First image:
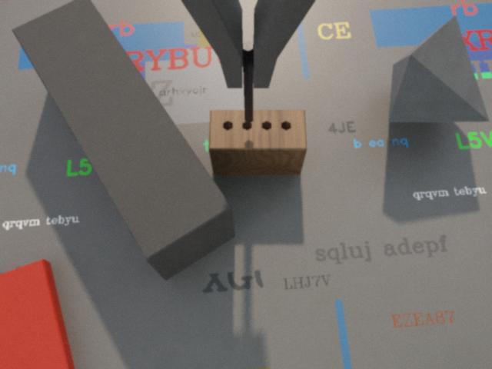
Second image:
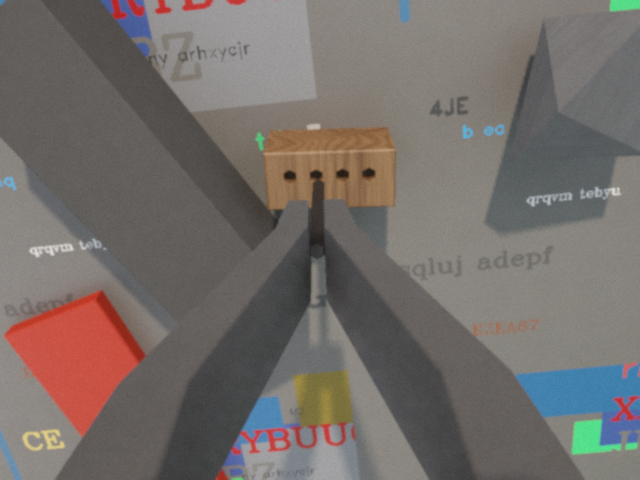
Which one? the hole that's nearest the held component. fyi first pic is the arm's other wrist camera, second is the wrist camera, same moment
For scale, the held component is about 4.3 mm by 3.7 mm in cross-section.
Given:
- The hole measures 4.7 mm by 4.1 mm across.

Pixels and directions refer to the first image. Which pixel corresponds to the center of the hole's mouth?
(247, 125)
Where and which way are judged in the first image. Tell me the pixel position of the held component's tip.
(249, 119)
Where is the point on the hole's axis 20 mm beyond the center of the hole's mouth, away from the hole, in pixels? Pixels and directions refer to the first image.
(246, 101)
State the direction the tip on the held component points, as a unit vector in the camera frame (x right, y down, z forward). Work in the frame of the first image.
[0.00, 0.37, 0.93]
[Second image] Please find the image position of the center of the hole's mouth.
(316, 176)
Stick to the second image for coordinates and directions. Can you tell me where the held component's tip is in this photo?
(318, 185)
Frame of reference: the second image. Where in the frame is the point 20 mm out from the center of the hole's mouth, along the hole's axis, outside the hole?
(315, 198)
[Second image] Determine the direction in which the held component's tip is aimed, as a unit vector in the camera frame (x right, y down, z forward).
[0.00, -0.42, 0.91]
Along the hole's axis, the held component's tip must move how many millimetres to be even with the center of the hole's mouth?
6.6 mm
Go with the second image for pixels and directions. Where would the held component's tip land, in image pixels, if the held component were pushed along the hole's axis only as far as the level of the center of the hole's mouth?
(318, 178)
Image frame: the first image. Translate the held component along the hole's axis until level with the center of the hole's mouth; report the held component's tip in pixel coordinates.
(249, 126)
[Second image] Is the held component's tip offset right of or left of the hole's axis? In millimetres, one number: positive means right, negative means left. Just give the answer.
0.8
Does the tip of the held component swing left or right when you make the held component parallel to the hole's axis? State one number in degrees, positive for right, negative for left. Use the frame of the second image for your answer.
0
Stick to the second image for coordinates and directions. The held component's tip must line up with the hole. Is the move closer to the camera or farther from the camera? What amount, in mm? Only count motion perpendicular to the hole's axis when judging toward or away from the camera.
closer, 0.6 mm
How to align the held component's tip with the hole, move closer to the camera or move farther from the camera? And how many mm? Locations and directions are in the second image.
closer, 0.6 mm
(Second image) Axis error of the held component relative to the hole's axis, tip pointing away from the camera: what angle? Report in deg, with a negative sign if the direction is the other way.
0
